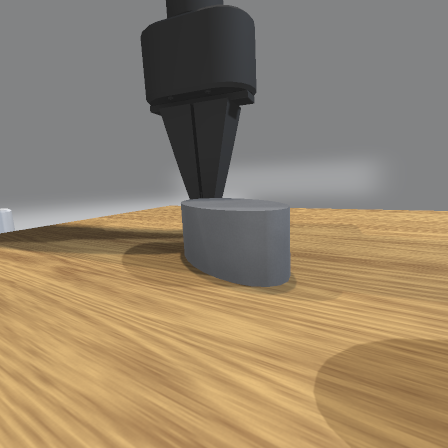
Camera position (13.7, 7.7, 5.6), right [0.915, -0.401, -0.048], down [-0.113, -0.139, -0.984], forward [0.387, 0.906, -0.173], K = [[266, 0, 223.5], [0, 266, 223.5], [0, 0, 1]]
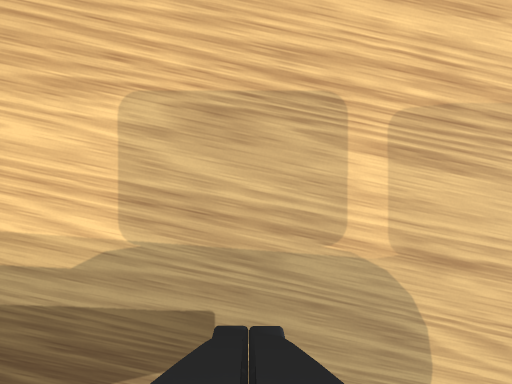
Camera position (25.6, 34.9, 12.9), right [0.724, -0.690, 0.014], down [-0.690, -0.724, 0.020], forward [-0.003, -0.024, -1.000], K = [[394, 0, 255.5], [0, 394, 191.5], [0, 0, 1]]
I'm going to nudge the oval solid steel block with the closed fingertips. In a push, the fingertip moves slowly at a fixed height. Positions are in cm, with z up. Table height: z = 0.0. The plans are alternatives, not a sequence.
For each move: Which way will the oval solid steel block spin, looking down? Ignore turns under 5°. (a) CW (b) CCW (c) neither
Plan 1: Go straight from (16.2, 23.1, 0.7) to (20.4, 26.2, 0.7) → a
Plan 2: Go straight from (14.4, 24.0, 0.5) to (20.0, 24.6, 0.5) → a
